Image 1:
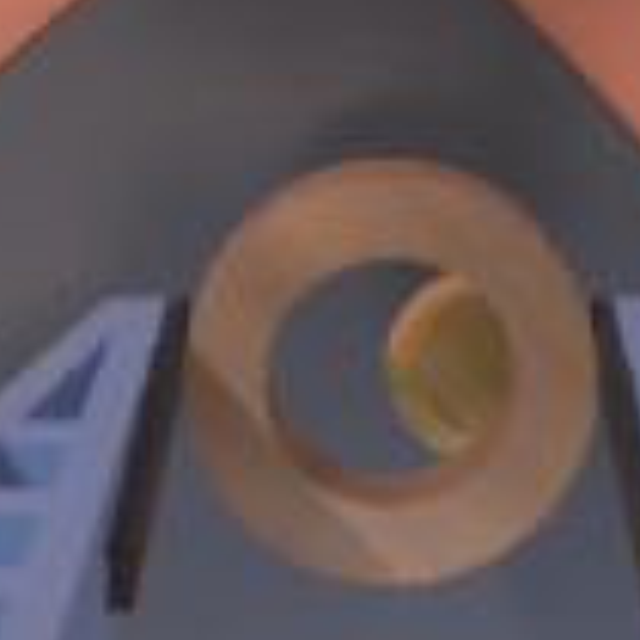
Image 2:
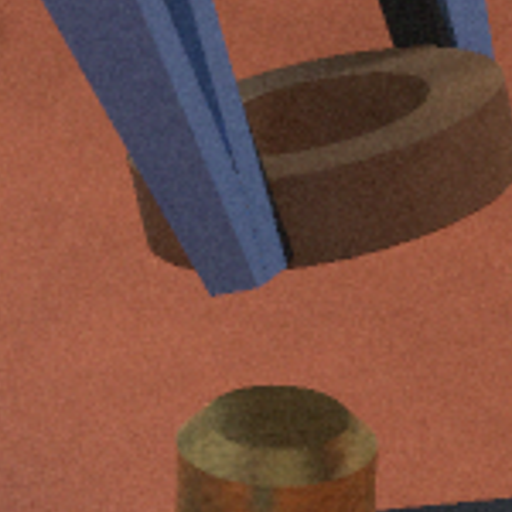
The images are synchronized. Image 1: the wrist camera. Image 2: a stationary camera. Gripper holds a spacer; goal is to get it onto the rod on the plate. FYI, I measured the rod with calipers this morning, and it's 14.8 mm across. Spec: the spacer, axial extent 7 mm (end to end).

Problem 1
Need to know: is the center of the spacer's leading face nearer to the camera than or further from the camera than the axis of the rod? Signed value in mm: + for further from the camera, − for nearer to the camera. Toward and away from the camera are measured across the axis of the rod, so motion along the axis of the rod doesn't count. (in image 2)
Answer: 6.2
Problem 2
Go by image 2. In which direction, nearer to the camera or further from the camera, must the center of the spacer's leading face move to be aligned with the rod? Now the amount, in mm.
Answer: Nearer, 6.2 mm
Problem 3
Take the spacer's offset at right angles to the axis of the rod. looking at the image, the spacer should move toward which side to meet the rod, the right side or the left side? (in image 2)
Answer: the left side
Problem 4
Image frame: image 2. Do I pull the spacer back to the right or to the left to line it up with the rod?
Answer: left
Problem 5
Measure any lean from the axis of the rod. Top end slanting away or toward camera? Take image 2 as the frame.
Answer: away
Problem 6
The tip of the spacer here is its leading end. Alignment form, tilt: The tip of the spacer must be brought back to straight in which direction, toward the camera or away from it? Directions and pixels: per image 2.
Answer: The tip must be brought back 6° away from the camera.
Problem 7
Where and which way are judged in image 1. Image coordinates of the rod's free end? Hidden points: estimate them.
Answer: (482, 364)
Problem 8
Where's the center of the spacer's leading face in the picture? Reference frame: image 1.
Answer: (388, 355)
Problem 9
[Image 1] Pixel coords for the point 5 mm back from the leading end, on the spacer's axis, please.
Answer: (390, 375)
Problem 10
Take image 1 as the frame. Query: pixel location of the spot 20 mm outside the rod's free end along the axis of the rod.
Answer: (494, 365)
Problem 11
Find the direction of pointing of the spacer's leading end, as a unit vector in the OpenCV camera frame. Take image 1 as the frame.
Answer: [-0.02, -0.14, 0.99]
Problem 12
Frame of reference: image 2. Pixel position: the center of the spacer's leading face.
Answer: (335, 202)
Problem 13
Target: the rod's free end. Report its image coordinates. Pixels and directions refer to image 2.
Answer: (277, 416)
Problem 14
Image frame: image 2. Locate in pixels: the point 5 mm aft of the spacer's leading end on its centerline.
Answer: (320, 139)
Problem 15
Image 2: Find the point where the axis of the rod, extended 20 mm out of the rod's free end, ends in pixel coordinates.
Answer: (284, 167)
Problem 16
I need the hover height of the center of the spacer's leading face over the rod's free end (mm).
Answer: 14.6 mm
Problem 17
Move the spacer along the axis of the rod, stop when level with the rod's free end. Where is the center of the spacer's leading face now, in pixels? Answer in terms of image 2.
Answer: (329, 382)
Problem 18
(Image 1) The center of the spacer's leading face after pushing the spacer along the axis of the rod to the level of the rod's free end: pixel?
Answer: (389, 356)
